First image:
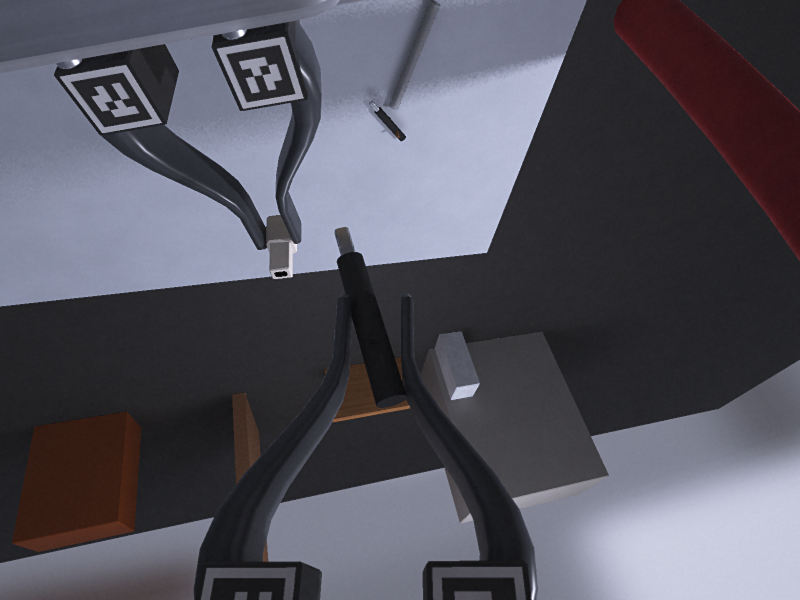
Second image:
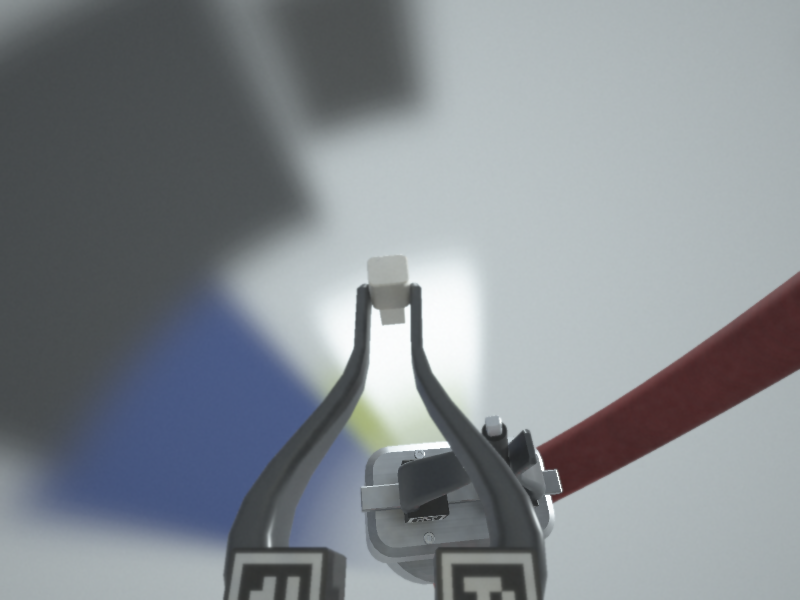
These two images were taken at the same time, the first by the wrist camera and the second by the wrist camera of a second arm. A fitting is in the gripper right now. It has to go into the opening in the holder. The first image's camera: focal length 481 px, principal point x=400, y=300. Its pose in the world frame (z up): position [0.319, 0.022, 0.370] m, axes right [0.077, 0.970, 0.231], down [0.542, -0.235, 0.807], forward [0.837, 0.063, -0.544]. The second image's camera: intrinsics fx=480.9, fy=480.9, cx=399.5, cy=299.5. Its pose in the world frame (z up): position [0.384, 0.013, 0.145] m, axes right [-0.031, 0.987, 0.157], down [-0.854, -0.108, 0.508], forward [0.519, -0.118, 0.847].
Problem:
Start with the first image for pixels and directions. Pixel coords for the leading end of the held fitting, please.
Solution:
x=341, y=230

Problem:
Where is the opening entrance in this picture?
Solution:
x=281, y=274

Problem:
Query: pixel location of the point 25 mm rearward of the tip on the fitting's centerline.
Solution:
x=362, y=301

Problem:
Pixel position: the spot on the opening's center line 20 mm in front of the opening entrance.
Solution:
x=280, y=323

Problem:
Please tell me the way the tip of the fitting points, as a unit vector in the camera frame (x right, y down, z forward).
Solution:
[-0.28, -0.81, 0.52]

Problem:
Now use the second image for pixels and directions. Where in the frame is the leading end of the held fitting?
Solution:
x=492, y=420

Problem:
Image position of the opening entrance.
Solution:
x=393, y=316

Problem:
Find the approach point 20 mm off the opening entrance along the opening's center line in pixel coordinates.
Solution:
x=396, y=346

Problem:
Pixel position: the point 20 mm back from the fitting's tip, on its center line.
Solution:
x=495, y=438

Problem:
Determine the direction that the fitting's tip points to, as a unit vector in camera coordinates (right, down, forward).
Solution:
[-0.20, -0.48, -0.85]

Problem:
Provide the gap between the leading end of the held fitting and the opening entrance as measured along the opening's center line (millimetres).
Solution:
9.2

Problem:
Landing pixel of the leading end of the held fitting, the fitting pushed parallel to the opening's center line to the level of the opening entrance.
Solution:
x=497, y=410

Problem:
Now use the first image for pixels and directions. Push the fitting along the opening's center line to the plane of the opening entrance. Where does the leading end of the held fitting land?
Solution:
x=339, y=207

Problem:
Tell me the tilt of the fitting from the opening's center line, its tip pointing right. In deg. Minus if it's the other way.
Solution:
-9

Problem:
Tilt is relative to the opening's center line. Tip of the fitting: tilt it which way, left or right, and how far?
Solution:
9° to the right

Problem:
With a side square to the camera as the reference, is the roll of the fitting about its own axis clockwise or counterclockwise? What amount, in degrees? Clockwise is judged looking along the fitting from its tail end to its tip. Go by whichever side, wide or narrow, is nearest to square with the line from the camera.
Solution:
Unclear from this view: somewhere between 18 degrees clockwise and 14 degrees counterclockwise. A closer look or another angle would help.

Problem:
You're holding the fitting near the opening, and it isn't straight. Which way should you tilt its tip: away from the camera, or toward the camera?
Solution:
toward

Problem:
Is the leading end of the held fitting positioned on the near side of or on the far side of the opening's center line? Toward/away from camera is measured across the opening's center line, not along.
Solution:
Near side

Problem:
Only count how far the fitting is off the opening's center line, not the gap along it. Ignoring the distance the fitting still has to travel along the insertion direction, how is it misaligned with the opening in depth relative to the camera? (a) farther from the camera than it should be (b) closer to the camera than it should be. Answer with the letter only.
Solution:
b

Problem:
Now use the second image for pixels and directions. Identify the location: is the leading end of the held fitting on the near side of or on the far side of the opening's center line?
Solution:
Near side

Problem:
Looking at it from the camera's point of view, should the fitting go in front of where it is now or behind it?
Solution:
behind
